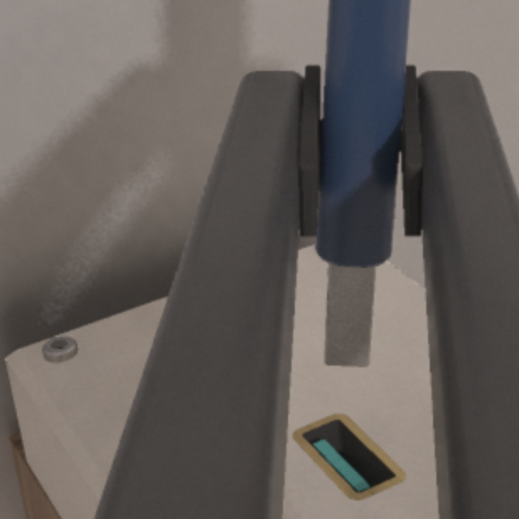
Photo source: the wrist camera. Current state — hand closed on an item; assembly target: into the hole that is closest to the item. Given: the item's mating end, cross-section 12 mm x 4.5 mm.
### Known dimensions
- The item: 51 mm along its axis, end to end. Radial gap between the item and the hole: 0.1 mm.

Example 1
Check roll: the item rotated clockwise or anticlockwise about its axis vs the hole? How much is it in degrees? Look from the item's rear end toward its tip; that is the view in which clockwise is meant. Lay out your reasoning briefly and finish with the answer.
Across its tip, its midline runs from (324, 334) to (368, 336)
Matched to the hole, that would run from (327, 340) to (365, 330)
So it's rolled about 30° clockwise
Final answer: clockwise, 30 degrees
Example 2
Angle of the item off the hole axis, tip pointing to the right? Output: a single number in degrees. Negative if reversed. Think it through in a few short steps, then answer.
Tip at (346, 335)
30 mm back along its center line: (364, 62)
If it were straight, that would be at (319, 64)
The difference has a component of 45.4 px to the right
At about 10.55 px/mm, that's 45.4 / 10.55 = 4.3 mm
Its rear end leans asin(4.3 / 30) = 8° that way, so its tip points to the left
Final answer: -8
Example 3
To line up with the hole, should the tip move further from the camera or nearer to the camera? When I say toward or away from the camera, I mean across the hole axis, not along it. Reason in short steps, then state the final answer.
Tip at (346, 335), hole at (347, 455)
Gap along the axis ≈ 12.6 mm
Pushed straight in, it lands at (357, 436)
Its miss has a component of 17.0 px further from the camera
Scale that way ≈ 5.86 px/mm
Offset = 17.0 / 5.86 = 2.9 mm
Final answer: nearer
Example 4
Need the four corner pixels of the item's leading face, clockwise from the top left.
(326, 304), (368, 306), (369, 368), (323, 366)
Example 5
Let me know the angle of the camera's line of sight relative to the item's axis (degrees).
59 degrees
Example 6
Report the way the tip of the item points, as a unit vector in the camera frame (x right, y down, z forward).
[-0.06, 0.93, 0.36]
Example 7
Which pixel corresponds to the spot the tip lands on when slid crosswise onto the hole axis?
(336, 352)
